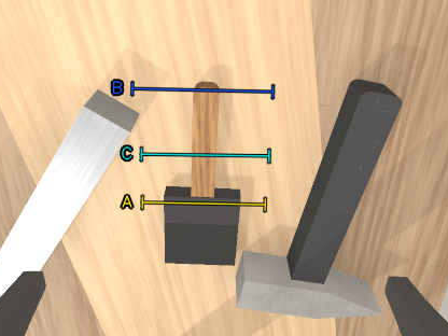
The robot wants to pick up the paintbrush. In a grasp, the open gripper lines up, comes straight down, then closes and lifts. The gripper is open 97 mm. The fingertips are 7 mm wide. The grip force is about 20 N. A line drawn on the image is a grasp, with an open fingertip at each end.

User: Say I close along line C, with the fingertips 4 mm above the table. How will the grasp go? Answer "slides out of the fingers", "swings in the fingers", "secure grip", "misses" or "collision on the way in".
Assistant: secure grip
